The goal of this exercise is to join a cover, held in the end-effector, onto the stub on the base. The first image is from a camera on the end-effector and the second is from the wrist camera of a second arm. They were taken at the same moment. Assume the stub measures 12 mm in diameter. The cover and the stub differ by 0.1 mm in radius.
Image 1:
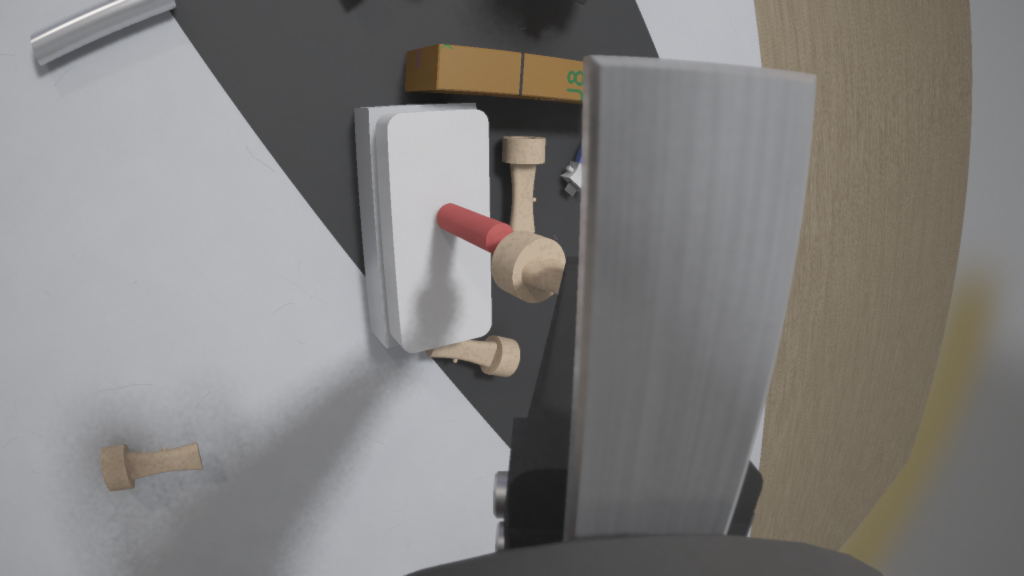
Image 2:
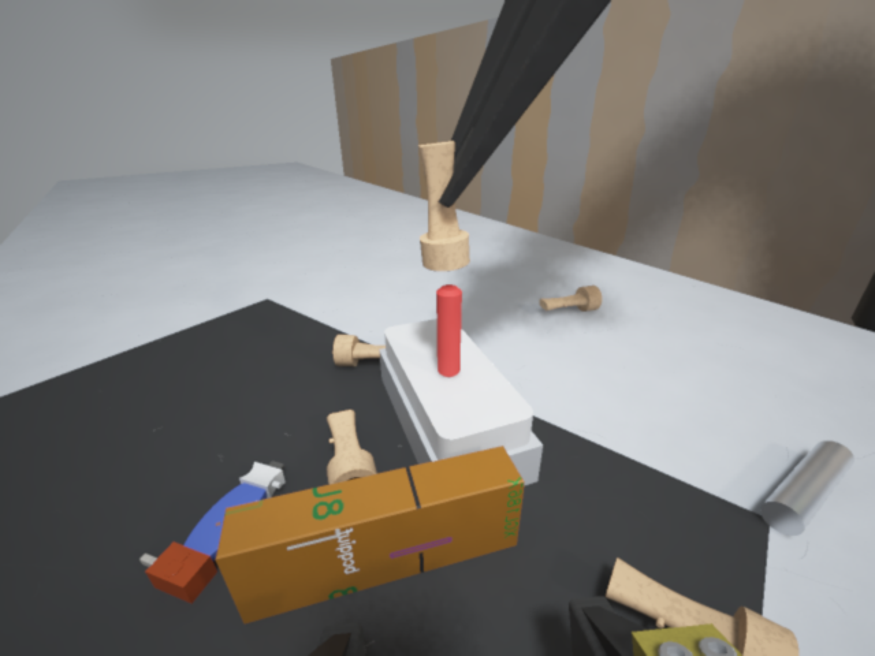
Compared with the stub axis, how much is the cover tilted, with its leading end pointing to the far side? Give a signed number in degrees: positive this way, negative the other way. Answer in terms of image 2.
1
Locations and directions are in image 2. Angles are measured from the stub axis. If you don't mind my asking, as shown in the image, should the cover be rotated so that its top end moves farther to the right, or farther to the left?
Its top end should move 4° farther to the right.
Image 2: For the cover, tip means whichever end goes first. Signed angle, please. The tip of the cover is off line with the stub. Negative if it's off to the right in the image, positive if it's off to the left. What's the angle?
-4°
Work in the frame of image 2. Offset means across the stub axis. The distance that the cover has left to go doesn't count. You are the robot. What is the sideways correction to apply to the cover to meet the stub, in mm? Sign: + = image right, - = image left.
+1.3 mm
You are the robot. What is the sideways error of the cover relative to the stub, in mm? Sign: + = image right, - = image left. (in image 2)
-1.3 mm
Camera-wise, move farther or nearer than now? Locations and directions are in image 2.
Nearer
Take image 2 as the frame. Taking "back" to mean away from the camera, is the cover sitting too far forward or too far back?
too far back
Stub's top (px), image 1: (503, 240)
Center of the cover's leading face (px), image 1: (517, 261)
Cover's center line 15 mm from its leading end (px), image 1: (544, 273)
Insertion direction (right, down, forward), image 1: [-0.52, -0.29, 0.80]
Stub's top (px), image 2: (449, 287)
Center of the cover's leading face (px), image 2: (446, 262)
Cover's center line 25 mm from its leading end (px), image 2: (441, 207)
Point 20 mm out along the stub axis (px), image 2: (449, 245)
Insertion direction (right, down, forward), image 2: [0.01, 0.88, 0.48]
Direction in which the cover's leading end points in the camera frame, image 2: [0.09, 0.87, 0.49]
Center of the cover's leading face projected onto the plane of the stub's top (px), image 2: (446, 283)
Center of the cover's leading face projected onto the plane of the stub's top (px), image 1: (502, 254)
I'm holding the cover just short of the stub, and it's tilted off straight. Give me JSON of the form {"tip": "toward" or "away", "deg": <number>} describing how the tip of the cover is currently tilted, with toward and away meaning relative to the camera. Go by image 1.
{"tip": "toward", "deg": 4}
